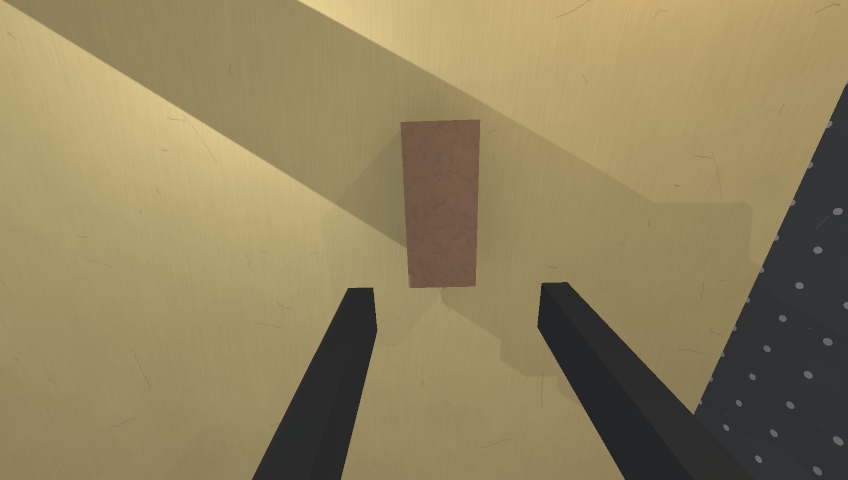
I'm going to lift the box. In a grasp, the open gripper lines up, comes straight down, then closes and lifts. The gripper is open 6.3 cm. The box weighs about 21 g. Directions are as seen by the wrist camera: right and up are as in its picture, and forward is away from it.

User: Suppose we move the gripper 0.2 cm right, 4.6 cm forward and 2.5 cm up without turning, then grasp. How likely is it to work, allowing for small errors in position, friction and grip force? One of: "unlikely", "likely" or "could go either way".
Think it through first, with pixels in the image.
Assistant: Open fingertips: [392, 242] and [510, 239]
Their height above the table: 1.7 cm
Way in: clear.
The fingers overlap it by 1.4 cm from their tips.
Width at the pads: 3.5 cm
Once gripped, the pads press on it head-on.
Weight: about 21 g
Center of mass: [439, 204], 1.9 cm horizontally from the middle of where it's gripped
The pads can hold that.
Answer: likely

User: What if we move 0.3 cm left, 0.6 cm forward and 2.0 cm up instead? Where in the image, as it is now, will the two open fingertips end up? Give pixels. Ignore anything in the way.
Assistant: [370, 255] and [525, 251]
